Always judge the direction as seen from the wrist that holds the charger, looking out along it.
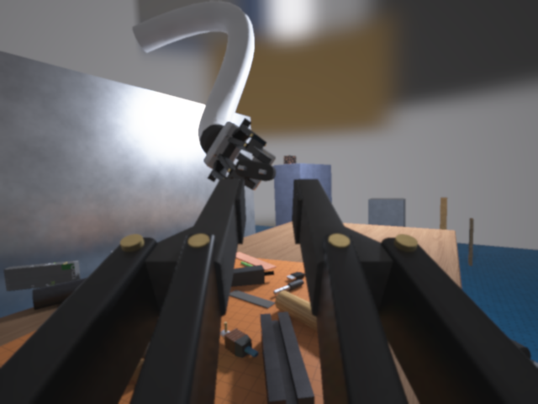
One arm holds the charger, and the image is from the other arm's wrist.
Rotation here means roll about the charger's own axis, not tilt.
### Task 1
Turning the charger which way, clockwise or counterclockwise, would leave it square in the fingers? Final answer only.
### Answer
Counterclockwise

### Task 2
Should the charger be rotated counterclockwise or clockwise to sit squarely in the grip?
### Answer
Counterclockwise
